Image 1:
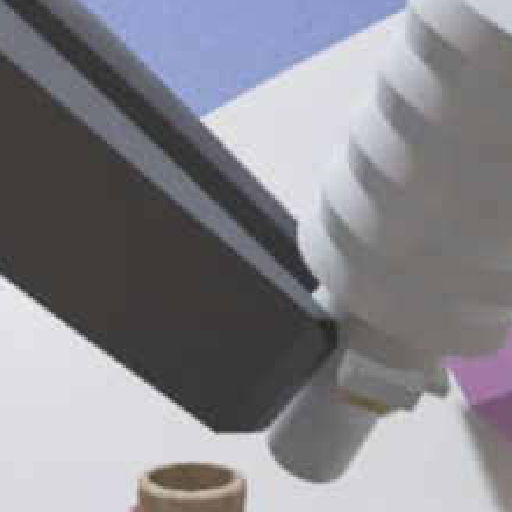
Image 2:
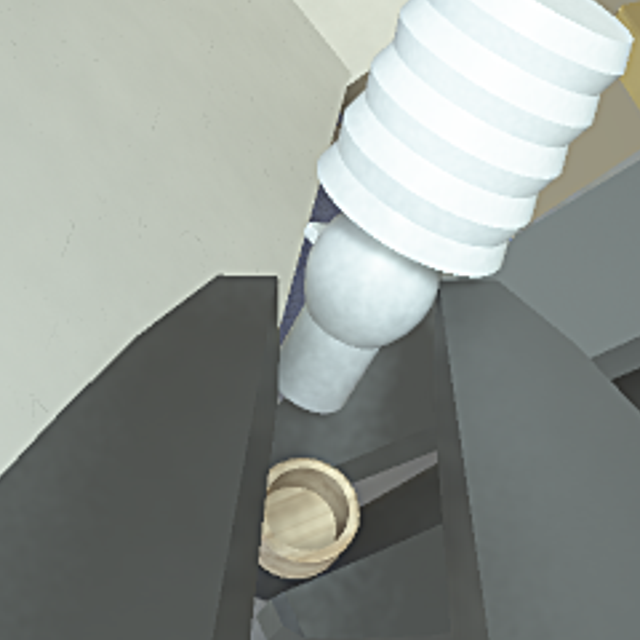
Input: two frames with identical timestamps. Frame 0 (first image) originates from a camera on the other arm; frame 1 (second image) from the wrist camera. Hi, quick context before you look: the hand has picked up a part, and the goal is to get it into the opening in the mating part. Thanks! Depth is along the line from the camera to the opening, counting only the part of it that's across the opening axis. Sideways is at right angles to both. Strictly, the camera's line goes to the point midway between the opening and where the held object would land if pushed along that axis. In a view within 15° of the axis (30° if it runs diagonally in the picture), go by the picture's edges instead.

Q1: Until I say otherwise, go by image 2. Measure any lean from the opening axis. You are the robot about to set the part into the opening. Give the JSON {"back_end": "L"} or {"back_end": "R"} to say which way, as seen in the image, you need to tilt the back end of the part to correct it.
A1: {"back_end": "L"}

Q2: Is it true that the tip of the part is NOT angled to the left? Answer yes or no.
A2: no

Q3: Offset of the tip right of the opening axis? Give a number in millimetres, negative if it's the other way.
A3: -6

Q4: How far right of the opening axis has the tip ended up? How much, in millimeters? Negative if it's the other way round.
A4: -6

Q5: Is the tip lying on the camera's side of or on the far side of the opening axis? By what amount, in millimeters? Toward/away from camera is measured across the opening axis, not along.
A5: 11 mm to the far side

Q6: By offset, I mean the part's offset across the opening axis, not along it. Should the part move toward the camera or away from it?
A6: toward

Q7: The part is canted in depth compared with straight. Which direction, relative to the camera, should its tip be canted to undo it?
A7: Away from the camera

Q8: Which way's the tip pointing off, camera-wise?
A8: Toward the camera.

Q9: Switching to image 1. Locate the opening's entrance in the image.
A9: (191, 477)

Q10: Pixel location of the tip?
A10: (306, 451)

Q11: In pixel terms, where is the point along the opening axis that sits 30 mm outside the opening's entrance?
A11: (191, 198)

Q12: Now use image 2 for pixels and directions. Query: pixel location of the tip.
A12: (306, 385)

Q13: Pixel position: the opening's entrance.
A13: (306, 508)

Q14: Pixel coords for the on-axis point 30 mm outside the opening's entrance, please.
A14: (368, 412)

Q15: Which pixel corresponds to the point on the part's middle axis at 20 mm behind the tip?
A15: (392, 241)

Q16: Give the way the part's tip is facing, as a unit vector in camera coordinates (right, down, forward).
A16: [-0.46, 0.79, 0.41]

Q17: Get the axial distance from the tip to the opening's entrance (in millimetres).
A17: 4

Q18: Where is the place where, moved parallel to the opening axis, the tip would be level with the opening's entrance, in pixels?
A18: (299, 399)

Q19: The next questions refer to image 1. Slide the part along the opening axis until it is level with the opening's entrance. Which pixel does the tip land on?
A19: (304, 491)
